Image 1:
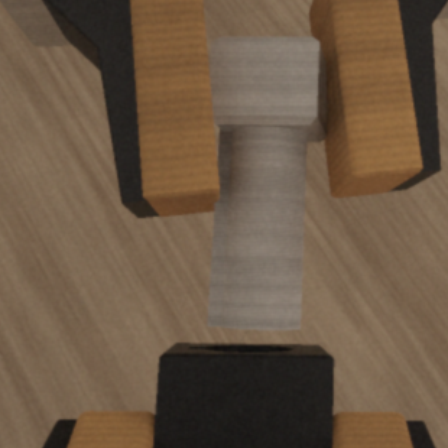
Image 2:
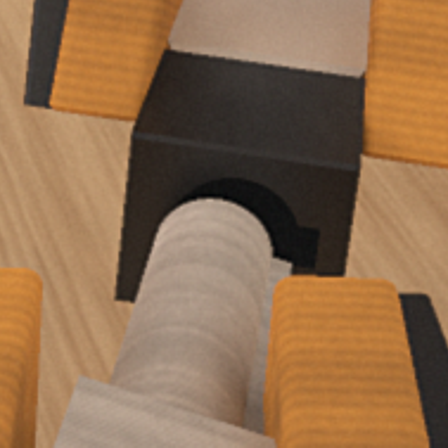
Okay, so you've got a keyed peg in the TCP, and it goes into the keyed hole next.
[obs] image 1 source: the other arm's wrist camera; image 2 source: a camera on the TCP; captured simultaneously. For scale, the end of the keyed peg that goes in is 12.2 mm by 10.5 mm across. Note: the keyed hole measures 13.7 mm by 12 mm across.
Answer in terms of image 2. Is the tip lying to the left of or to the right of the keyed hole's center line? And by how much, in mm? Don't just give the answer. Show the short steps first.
Tip at [213, 252], keyed hole at [234, 236]
Gap along the axis ≈ 2.7 mm
Pushed straight in, it lands at [217, 234]
Its miss has a component of 17.4 px to the left
Scale that way ≈ 10.94 px/mm
Offset = 17.4 / 10.94 = 1.6 mm
So: left, 1.6 mm
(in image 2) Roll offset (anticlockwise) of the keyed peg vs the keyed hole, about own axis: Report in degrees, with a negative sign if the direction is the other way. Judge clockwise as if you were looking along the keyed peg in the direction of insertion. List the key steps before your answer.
Across its tip, its midline runs from [148, 230] to [277, 273]
Matched to the keyed hole, that would run from [146, 241] to [280, 262]
So it's rolled about 11° clockwise
So: -11
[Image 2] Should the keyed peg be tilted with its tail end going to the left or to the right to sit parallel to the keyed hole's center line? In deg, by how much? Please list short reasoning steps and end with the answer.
Tip at [213, 252]
20 mm back along its center line: [172, 418]
If it were straight, that would be at [174, 418]
The difference has a component of 1.9 px to the left
At about 13.53 px/mm, that's 1.9 / 13.53 = 0.1 mm
Its tail end leans asin(0.1 / 20) = 0° that way
So: 0°
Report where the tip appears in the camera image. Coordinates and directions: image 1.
[261, 327]
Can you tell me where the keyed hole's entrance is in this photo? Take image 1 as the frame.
[248, 348]
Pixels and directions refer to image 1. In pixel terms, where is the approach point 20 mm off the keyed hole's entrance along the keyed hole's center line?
[254, 196]
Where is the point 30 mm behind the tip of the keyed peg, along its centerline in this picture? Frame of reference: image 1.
[271, 107]
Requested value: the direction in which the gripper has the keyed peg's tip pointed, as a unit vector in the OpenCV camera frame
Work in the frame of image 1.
[-0.03, 0.97, -0.23]
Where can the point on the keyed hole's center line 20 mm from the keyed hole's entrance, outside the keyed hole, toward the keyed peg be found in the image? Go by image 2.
[201, 395]
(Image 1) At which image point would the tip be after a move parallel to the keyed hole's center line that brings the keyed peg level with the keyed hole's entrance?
[260, 348]
